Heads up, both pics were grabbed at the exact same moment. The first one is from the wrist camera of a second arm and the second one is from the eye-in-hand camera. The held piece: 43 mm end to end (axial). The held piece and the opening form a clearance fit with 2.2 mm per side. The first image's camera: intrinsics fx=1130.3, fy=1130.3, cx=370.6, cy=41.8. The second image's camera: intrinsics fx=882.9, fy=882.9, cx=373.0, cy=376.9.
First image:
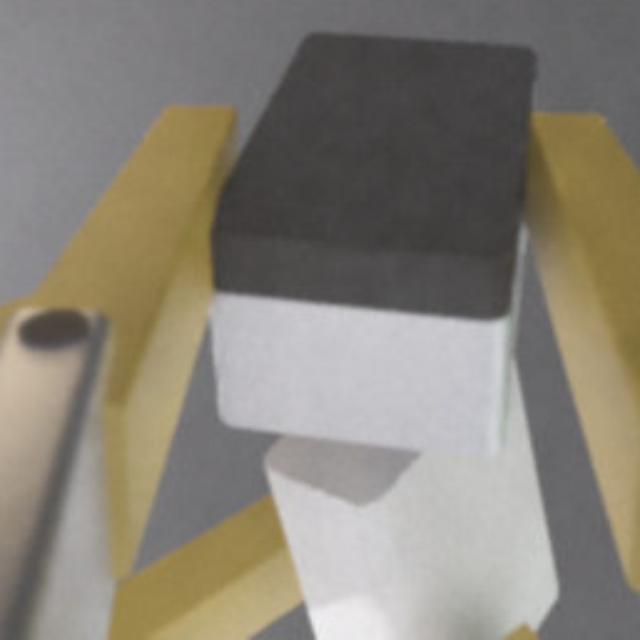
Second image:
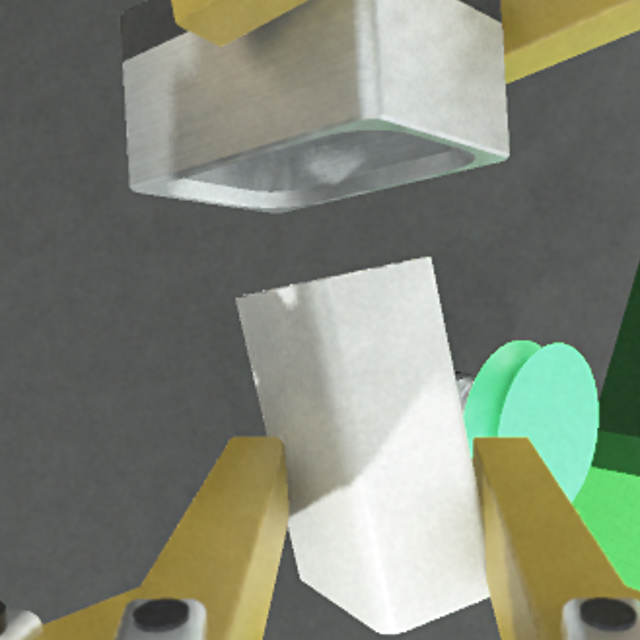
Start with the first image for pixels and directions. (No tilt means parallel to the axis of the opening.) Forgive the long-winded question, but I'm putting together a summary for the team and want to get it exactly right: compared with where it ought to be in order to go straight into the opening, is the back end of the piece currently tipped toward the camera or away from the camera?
Toward

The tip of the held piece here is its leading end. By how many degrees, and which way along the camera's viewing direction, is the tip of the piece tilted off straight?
4° away from the camera

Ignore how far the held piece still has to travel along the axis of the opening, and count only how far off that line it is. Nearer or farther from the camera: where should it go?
farther

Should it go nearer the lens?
No

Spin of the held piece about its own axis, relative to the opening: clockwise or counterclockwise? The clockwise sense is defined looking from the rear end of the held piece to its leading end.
Counterclockwise

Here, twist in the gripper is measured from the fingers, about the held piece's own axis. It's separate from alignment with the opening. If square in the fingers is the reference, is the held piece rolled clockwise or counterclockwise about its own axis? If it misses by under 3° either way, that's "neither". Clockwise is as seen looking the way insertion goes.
Clockwise

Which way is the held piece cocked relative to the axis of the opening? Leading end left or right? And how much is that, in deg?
Left, 11°

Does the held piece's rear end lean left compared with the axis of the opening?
No
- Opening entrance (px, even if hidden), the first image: (392, 303)
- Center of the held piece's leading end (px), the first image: (392, 397)
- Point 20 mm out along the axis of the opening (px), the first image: (393, 431)
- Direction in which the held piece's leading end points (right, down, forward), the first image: [-0.20, -0.91, -0.37]
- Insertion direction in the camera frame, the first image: [-0.02, -0.90, -0.44]
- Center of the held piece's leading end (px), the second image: (325, 278)
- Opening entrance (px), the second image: (315, 175)
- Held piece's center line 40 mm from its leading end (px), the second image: (386, 563)
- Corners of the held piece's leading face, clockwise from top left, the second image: (230, 298), (337, 275), (439, 254), (307, 282)
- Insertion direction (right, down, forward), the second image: [-0.06, -1.00, 0.00]
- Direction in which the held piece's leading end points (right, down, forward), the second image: [-0.21, -0.97, -0.12]
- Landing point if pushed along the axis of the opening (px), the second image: (319, 174)
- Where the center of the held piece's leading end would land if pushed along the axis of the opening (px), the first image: (391, 307)

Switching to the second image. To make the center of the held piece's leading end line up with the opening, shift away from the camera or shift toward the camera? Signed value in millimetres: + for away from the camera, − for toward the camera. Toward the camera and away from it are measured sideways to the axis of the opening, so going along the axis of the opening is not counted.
0
